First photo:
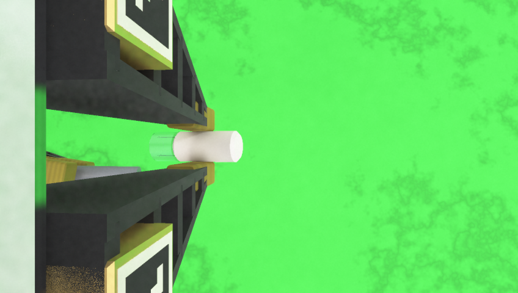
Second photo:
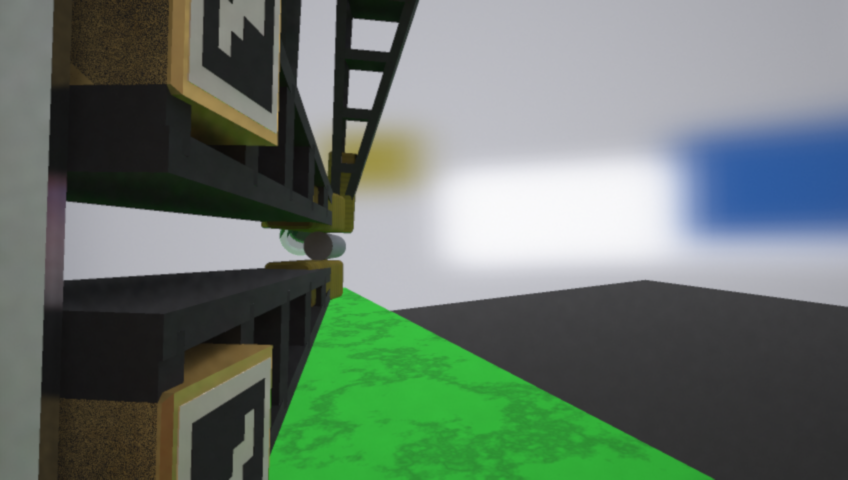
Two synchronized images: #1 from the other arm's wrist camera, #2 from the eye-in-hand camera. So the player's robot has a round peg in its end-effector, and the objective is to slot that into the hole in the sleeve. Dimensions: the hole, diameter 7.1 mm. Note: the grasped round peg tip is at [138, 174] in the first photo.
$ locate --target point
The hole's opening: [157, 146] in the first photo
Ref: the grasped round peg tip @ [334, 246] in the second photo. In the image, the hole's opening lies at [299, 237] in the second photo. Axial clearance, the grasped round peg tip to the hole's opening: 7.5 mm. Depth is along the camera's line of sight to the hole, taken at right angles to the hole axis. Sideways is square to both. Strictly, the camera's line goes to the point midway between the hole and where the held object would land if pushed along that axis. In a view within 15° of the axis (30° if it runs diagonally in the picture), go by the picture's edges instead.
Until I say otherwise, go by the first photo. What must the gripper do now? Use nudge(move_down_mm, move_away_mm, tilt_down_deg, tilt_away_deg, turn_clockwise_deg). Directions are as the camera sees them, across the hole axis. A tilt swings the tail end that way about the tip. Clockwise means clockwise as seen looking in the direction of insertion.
nudge(-10.8, 0.3, 0, 20, 0)
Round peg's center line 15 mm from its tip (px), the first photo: [98, 173]
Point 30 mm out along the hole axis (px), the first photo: [93, 146]
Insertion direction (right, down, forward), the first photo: [0.96, 0.00, -0.28]
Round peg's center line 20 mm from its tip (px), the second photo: [325, 246]
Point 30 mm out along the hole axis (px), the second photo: [276, 281]
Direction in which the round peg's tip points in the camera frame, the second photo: [-0.06, 0.01, 1.00]
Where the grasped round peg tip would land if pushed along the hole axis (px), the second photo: [337, 237]
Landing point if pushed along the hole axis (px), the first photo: [155, 174]
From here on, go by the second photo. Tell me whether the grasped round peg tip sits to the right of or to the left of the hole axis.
Right
